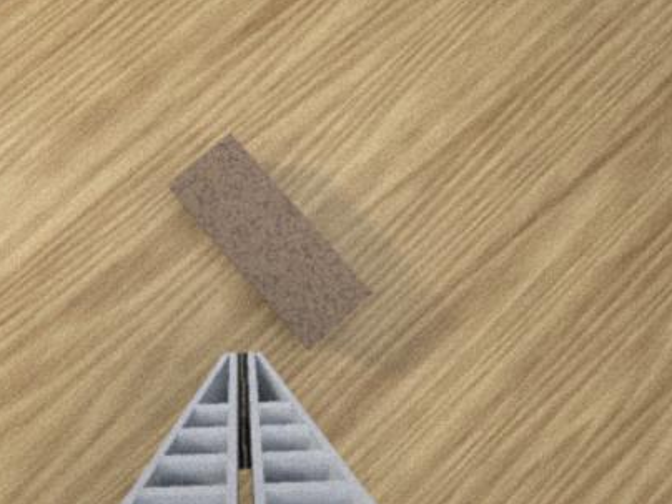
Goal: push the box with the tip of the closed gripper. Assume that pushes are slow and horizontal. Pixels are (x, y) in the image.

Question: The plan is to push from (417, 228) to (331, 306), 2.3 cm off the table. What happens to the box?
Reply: It slides, and turns clockwise by about 25° (seen from above).
